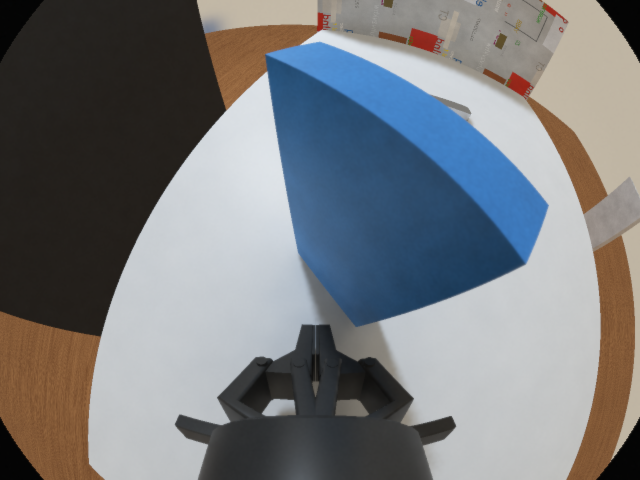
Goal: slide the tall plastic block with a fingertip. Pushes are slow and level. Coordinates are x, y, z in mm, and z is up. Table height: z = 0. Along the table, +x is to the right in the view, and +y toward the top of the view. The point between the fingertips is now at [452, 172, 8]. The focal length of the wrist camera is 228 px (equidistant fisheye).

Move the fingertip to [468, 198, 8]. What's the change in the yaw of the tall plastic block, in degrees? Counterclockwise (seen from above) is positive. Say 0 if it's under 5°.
30
